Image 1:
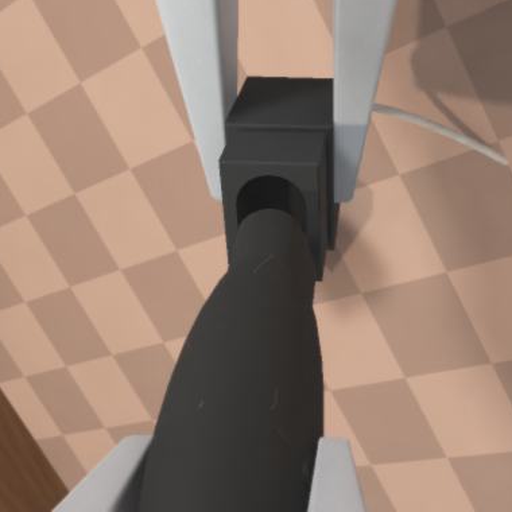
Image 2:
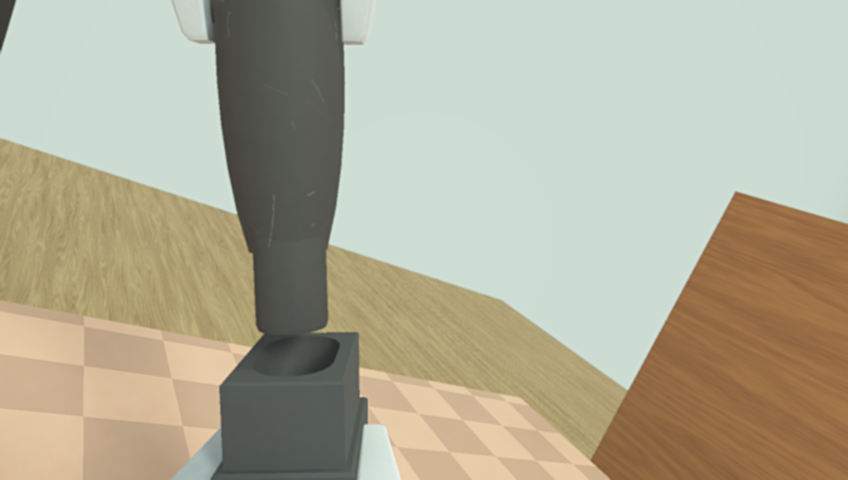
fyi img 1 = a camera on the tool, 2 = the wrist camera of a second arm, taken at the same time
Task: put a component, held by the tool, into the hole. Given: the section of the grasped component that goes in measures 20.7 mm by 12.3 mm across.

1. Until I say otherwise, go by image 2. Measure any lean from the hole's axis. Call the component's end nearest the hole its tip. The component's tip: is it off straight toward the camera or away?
Toward, by 3°.
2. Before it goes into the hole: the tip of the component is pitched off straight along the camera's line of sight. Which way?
Toward the lens
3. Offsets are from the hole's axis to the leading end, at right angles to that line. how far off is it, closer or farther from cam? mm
farther, 3.2 mm
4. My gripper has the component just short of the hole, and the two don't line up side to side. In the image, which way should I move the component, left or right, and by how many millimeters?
Right, 1.1 mm
